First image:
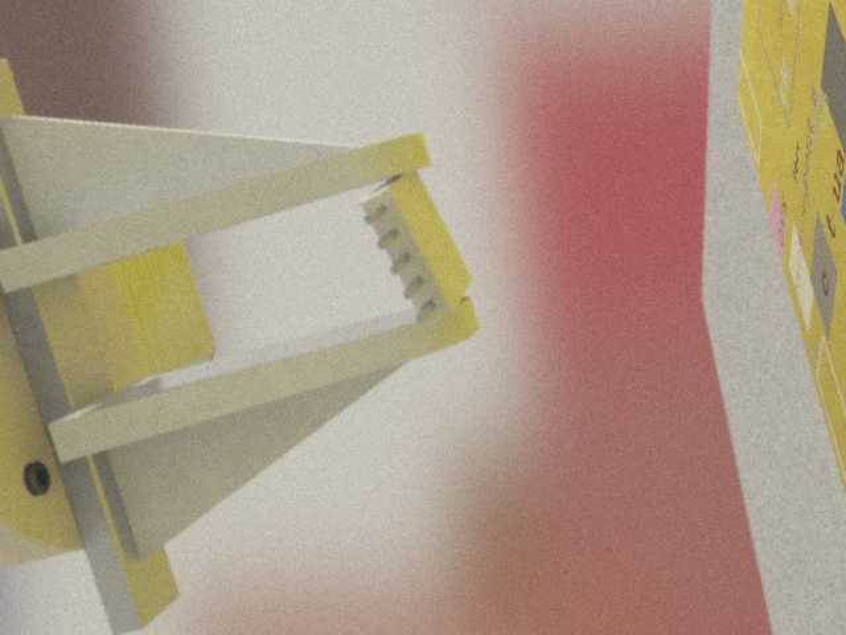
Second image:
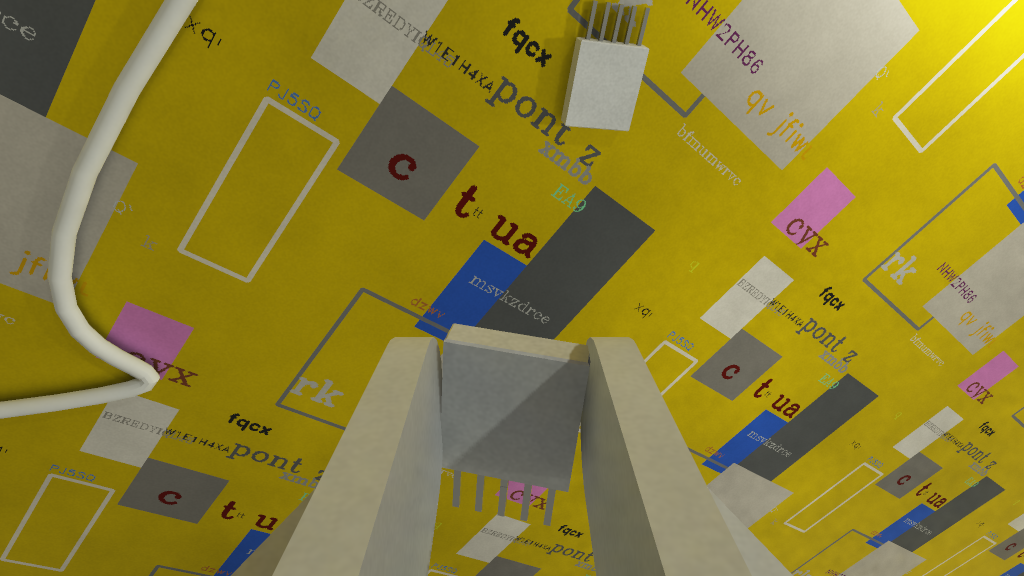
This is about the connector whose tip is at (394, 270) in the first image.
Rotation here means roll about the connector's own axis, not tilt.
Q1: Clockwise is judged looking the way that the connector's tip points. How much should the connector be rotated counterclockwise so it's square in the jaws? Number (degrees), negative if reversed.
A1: 10
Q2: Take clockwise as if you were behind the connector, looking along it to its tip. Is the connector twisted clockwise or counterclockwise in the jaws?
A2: Clockwise
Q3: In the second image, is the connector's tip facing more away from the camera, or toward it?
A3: Away
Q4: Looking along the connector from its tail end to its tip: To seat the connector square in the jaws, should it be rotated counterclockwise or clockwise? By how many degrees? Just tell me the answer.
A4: Counterclockwise, 10 degrees
